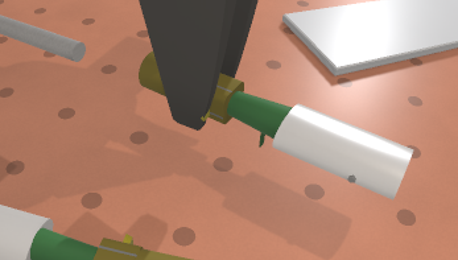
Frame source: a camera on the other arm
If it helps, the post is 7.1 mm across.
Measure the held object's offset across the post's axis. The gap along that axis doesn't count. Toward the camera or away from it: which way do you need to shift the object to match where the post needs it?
Away
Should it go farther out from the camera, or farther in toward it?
Farther out from the camera, 2.3 mm.
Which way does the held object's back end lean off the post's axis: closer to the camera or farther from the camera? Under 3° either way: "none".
closer
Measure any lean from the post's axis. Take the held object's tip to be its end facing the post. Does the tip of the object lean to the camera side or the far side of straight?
It leans to the far side, by 4.6°.
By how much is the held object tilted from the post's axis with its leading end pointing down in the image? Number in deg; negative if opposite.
-2.9
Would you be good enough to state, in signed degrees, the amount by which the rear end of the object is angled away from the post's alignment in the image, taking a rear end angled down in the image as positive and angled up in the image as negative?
+2.9°
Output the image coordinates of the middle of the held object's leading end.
(150, 68)
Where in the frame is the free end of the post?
(79, 52)
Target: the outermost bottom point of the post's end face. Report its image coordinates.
(75, 61)
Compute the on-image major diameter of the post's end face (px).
20
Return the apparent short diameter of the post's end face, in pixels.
12
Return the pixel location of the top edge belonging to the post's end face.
(82, 42)
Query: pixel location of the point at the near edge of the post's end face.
(73, 50)
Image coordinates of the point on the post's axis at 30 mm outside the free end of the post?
(151, 77)
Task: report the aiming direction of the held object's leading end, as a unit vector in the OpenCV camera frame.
[-0.79, -0.34, 0.51]
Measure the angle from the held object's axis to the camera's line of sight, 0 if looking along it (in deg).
57.3
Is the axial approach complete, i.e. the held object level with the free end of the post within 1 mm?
no
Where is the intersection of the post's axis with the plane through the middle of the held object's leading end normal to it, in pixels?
(150, 77)
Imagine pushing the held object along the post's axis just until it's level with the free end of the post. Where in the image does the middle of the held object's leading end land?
(77, 43)
